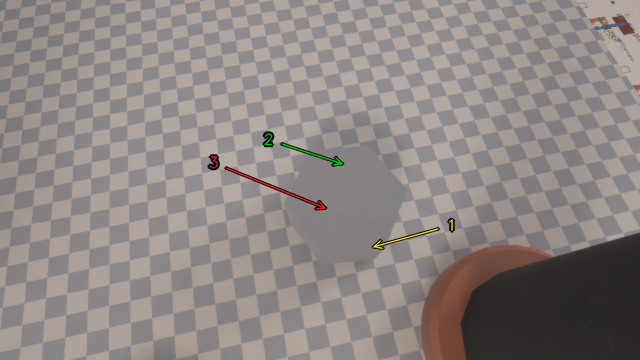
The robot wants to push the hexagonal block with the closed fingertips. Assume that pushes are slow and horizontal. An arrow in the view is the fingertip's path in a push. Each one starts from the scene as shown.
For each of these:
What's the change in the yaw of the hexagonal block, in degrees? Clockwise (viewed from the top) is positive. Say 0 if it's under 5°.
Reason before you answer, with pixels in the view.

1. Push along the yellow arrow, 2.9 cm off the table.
Center of mass: [343, 207]
Path: [438, 228] to [374, 246]
Looking along the push, its line passes 2.6 cm left of the center of mass.
Pushing on the left turns it clockwise.
Answer: 25

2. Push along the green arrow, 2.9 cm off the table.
Center of mass: [343, 207]
Path: [281, 144] to [342, 163]
Looking along the push, its line passes 1.9 cm left of the center of mass.
Pushing on the left turns it clockwise.
Answer: 27
